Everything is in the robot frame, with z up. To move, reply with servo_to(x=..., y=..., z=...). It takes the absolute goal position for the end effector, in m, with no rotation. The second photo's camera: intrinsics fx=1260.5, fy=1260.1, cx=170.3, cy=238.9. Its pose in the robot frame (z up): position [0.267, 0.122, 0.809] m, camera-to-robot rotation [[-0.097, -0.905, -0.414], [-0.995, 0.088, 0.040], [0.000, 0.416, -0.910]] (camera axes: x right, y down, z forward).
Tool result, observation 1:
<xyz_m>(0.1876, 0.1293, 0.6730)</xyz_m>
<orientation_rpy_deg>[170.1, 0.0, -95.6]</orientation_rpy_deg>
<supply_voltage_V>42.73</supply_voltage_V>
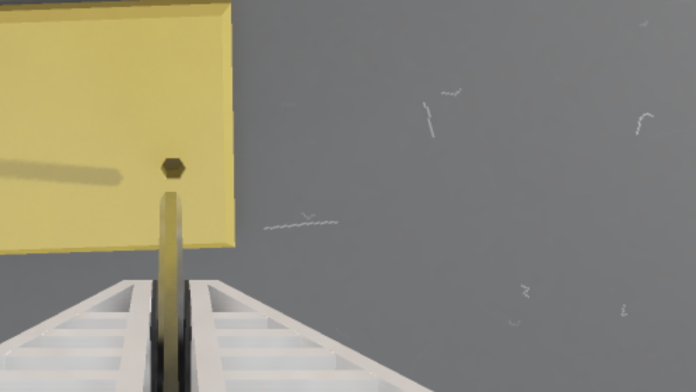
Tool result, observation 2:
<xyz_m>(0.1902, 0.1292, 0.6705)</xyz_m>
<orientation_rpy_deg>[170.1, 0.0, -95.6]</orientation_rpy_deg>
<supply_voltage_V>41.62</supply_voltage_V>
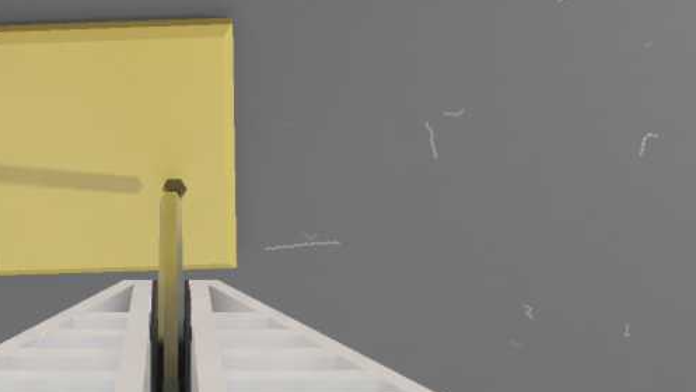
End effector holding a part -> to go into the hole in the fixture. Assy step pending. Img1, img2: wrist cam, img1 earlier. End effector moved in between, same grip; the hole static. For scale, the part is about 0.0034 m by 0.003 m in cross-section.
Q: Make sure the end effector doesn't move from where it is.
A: servo_to(x=0.1902, y=0.1292, z=0.6705)
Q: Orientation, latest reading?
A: [170.1, 0.0, -95.6]
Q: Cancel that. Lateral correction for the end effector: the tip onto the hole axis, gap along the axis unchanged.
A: servo_to(x=0.1899, y=0.1287, z=0.6705)
